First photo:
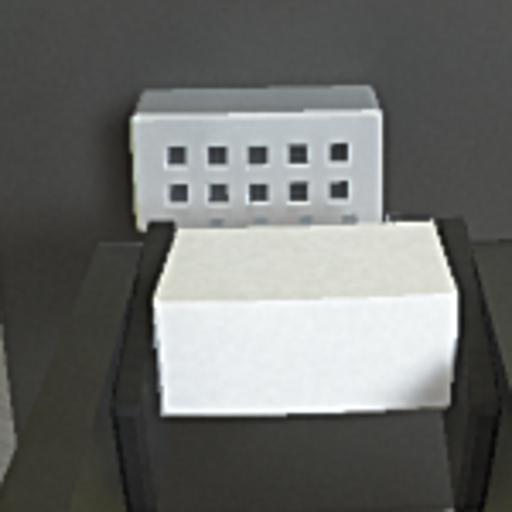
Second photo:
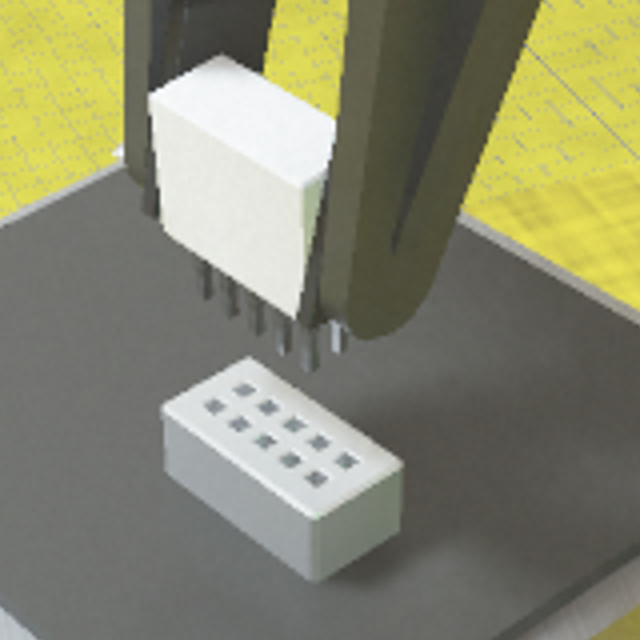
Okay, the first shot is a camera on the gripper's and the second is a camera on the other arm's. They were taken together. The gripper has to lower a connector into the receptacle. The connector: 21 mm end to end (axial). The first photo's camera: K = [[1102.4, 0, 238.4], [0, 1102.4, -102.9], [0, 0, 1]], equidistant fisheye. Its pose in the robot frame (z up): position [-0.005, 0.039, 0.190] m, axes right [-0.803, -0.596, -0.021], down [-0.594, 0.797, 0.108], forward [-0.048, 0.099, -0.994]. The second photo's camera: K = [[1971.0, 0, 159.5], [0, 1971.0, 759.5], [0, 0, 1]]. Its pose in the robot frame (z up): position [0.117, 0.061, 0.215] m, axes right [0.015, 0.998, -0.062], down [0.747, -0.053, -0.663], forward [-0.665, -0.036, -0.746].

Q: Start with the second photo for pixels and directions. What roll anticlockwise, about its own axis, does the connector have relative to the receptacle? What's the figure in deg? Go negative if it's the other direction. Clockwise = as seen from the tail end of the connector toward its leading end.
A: 1
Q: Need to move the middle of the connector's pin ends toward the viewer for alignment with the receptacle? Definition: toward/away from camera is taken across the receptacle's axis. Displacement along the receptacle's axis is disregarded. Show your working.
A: The second photo: leading end at (271, 322), receptacle at (280, 431)
The first photo: leading end at (306, 242), receptacle at (257, 175)
Let g be the gap along the axis, d the offset away from the second photo's camera, and s the offset to the right in the second photo
s ≈ -0.5 mm
In the second photo it looks 9.7 mm out along the axis: 0.78 g + 0.63 d = 9.7
In the first photo it looks 4.0 mm across the axis (right is positive): 0.78 d - 0.62 s = 4.0
Solving: g = 8.6 mm, d = 4.7 mm
Final answer: yes
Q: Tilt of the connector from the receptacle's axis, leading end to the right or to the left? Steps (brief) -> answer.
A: Leading end at (271, 322)
20 mm back along its center line: (260, 129)
If it were straight, that would be at (266, 119)
The difference has a component of 6.6 px to the left
At about 12.28 px/mm, that's 6.6 / 12.28 = 0.5 mm
Its tail end leans asin(0.5 / 20) = 1° that way, so its leading end points to the right
Final answer: right
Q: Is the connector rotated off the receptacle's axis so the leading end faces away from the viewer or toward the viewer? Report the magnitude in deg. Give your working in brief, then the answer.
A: If it were straight, the connector would be seen about 54° from end-on
It's seen about 50° from end-on
Its tail end leans 54 - 50 = 4° toward the viewer, so its leading end points away from the viewer
Final answer: 4° away
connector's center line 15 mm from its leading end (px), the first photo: (306, 319)
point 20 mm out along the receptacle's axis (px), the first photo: (256, 275)
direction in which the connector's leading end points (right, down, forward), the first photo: [0.06, -0.04, 1.00]
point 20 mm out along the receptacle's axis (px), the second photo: (276, 243)
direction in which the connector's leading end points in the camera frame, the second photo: [0.09, 0.61, 0.79]
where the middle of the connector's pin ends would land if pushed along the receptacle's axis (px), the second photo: (273, 399)
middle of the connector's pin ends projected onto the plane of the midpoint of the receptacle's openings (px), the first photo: (302, 202)
